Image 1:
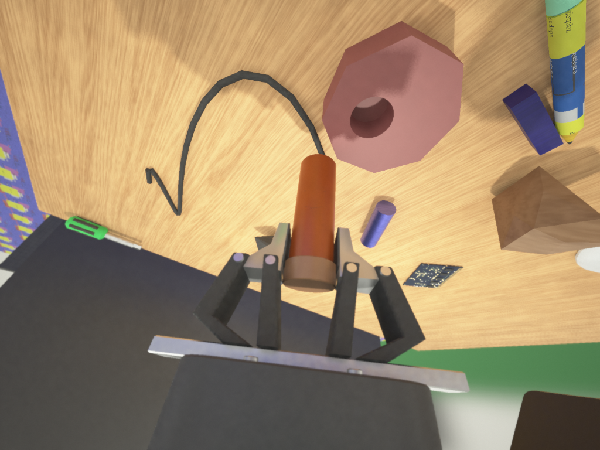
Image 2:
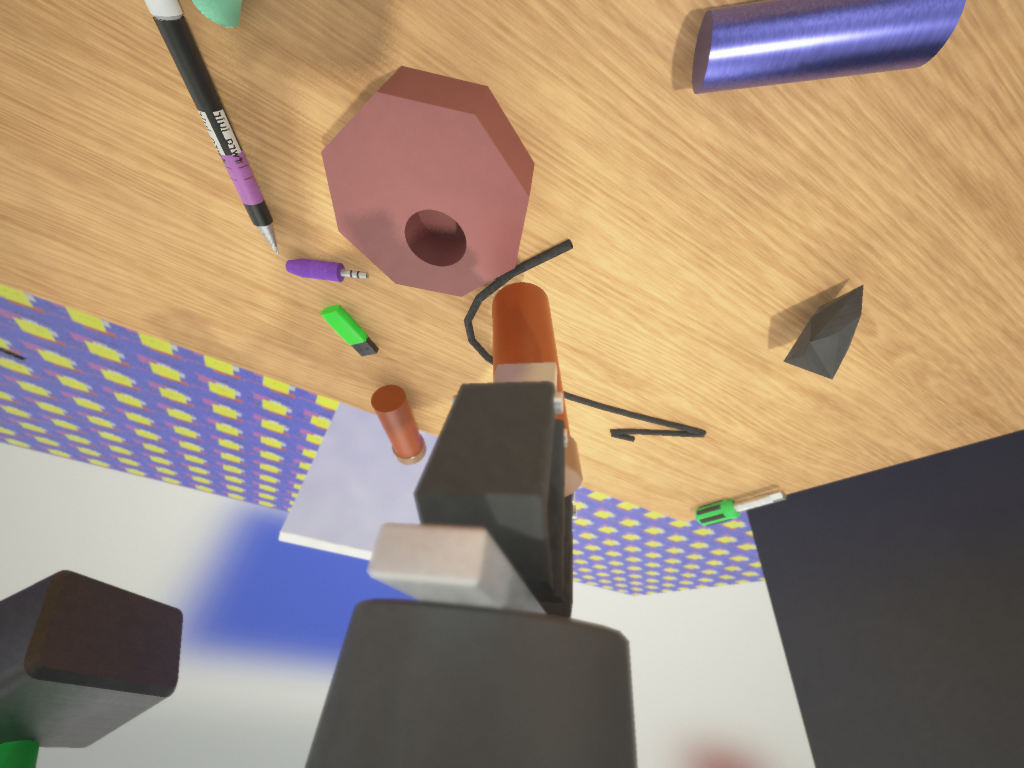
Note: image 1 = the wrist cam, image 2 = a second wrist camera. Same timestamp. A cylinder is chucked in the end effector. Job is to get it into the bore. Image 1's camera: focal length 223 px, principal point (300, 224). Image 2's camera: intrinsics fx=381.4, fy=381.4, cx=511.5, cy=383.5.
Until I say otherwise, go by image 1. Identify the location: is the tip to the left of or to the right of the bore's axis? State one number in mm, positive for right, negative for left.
-32.5
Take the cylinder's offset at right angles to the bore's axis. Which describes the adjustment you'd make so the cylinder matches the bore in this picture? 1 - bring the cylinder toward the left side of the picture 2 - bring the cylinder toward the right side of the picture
2
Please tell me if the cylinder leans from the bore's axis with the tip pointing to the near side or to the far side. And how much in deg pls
8 degrees to the near side
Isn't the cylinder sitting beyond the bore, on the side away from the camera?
Yes
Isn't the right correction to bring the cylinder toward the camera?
Yes
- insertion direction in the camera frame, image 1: [0.10, -0.79, 0.60]
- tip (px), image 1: (318, 167)
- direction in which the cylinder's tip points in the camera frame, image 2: [-0.04, -0.78, 0.63]
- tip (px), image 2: (520, 305)
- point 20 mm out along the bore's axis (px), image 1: (374, 138)
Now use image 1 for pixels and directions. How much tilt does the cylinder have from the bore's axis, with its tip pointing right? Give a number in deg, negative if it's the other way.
1
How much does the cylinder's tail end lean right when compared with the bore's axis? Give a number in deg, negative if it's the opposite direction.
-1
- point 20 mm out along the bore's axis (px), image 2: (423, 271)
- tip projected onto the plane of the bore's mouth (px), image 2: (522, 291)
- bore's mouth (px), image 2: (435, 239)
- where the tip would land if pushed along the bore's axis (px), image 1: (319, 159)
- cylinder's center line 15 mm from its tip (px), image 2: (522, 331)
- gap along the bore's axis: 9.0 mm
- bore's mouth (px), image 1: (371, 119)
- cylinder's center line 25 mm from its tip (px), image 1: (315, 198)
